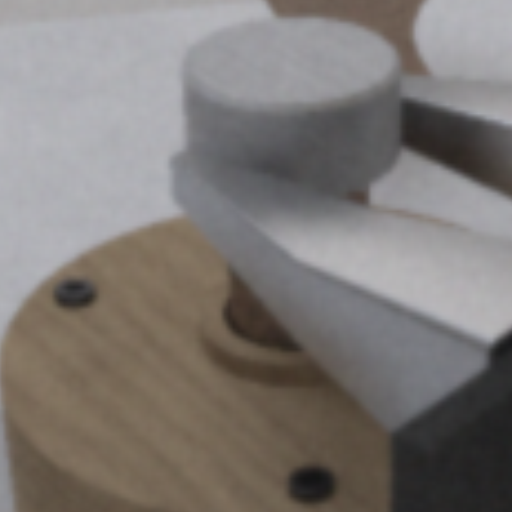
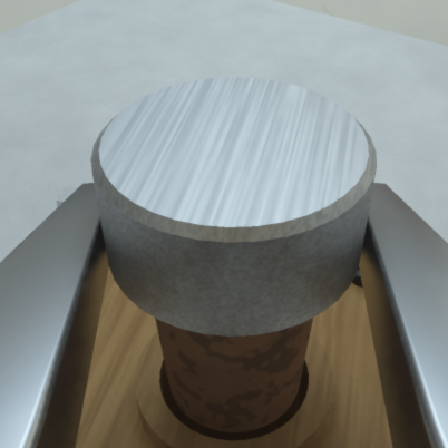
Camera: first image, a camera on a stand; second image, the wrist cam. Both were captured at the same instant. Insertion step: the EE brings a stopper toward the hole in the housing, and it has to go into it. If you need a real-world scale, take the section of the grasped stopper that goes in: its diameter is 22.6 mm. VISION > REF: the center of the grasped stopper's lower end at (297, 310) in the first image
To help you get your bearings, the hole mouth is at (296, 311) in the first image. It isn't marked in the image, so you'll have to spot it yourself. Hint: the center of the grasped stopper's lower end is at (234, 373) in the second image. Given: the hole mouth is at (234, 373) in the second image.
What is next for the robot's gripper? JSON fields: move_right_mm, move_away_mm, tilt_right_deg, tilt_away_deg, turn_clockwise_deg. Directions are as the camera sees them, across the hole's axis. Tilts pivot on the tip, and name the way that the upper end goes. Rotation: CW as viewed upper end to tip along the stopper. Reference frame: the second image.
{"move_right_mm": 0.0, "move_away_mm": 0.2, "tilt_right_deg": 0, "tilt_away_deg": 0, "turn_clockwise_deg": 0}
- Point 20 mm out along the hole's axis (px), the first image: (293, 197)
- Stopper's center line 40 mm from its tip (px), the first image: (291, 74)
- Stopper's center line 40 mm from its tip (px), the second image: (233, 159)
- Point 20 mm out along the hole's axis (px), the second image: (234, 282)
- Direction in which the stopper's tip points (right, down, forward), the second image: [0.00, 0.76, 0.65]
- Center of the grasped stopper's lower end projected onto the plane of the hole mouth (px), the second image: (234, 374)
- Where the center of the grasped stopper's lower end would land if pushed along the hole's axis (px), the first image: (297, 311)
